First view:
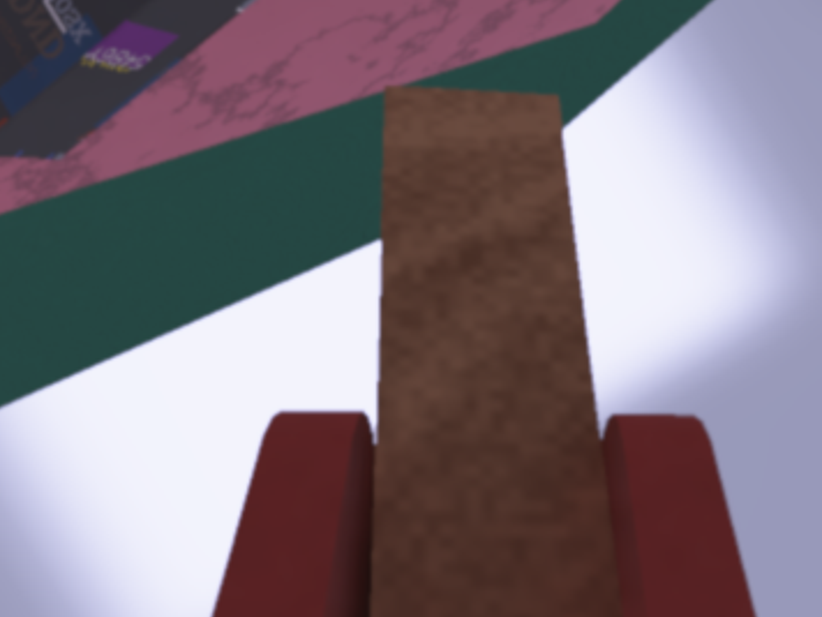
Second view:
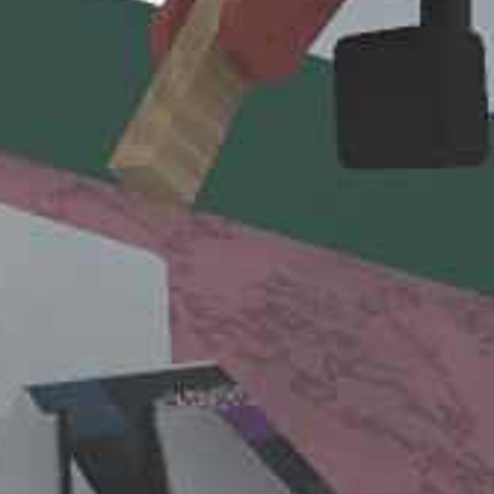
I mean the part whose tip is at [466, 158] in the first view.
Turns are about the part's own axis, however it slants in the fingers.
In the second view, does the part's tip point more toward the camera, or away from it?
Toward
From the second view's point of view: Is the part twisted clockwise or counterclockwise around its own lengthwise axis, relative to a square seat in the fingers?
Counterclockwise
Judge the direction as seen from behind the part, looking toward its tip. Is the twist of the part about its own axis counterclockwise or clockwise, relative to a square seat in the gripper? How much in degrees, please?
5° clockwise
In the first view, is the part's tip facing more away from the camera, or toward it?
Away
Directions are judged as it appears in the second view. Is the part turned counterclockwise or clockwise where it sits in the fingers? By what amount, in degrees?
5° counterclockwise
